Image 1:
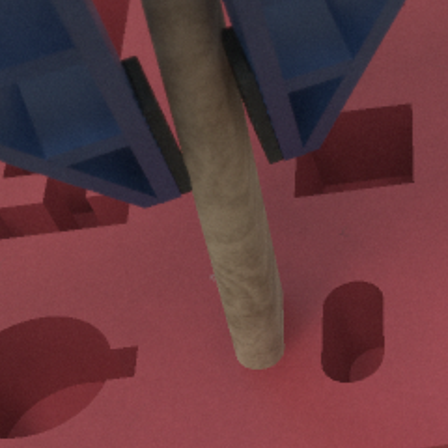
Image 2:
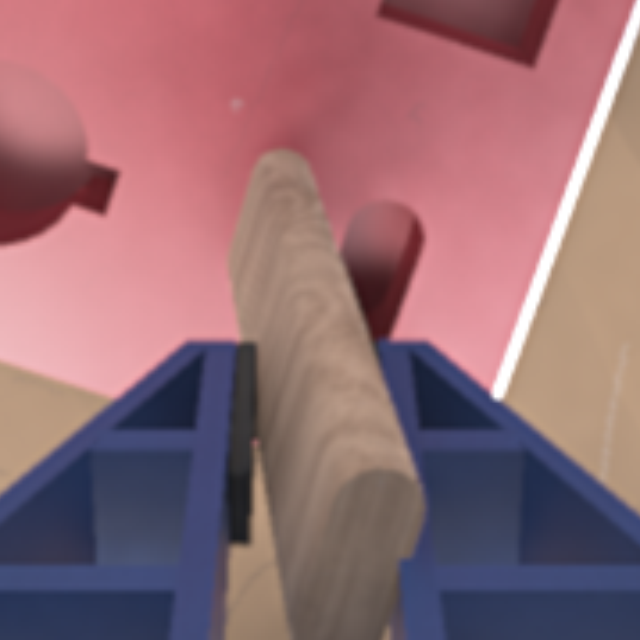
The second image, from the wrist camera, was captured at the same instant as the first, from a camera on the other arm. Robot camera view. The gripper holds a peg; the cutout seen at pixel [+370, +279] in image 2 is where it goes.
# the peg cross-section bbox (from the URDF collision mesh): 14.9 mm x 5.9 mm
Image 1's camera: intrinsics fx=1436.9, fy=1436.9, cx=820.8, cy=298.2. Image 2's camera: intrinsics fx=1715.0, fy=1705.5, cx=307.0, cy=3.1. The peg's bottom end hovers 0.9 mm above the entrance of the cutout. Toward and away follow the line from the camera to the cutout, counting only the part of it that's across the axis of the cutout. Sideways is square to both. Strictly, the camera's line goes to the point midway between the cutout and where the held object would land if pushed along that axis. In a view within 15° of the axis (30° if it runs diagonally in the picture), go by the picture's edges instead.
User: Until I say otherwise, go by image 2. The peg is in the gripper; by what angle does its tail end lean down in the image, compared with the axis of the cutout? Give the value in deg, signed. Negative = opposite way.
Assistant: 6

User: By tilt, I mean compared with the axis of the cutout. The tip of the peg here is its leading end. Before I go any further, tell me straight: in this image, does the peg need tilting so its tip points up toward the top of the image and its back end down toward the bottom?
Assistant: No

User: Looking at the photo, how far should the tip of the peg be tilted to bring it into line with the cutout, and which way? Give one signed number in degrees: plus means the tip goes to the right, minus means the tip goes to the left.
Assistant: 7°

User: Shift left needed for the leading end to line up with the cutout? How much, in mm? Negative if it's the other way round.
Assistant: -10

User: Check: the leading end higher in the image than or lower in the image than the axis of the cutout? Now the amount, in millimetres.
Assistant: higher, 6 mm

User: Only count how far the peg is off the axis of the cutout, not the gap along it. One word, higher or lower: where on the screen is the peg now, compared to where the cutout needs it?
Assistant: higher

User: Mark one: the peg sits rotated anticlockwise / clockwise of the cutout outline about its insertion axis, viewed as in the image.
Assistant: anticlockwise

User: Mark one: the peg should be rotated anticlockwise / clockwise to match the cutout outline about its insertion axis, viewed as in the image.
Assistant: clockwise

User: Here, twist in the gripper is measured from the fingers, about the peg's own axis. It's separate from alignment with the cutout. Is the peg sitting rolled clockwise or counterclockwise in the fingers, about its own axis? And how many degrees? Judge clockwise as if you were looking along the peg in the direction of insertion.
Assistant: clockwise, 17°
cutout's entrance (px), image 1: [353, 330]
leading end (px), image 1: [259, 322]
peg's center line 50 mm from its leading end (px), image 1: [192, 42]
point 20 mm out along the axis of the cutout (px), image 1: [313, 229]
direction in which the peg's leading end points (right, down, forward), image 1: [-0.17, 0.59, 0.79]
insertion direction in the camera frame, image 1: [-0.02, 0.63, 0.78]
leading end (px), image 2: [268, 219]
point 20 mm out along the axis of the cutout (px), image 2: [376, 341]
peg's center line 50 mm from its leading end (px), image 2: [327, 456]
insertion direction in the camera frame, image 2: [0.01, -0.12, 0.99]
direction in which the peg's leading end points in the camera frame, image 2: [-0.11, -0.22, 0.97]
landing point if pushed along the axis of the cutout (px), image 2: [269, 217]
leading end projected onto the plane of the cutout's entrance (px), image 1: [261, 326]

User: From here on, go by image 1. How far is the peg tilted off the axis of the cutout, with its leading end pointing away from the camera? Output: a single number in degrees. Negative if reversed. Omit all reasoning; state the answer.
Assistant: 6

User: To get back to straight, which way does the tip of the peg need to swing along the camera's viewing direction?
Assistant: Toward the camera
